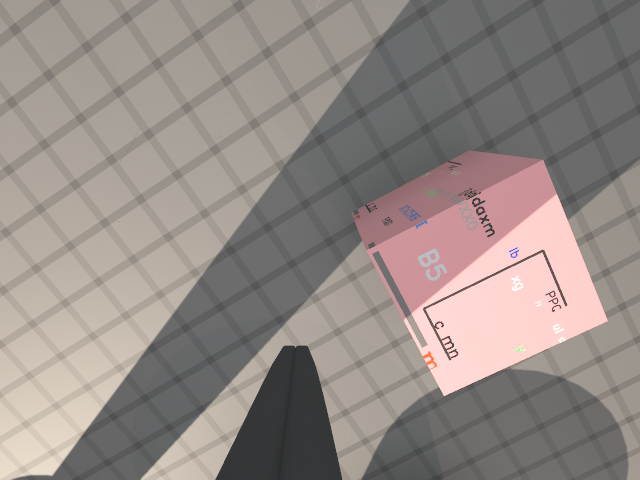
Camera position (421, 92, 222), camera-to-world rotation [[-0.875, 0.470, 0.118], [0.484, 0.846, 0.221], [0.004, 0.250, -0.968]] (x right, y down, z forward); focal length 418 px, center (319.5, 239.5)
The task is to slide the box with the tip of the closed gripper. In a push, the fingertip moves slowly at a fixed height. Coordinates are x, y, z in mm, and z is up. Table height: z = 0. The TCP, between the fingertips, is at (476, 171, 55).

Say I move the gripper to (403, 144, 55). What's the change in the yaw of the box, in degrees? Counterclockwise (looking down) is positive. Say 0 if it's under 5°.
-34

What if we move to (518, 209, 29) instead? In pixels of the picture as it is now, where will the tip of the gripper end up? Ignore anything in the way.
(265, 419)

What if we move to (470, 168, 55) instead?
(303, 344)

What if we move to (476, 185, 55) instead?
(310, 380)

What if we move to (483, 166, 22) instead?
(282, 321)
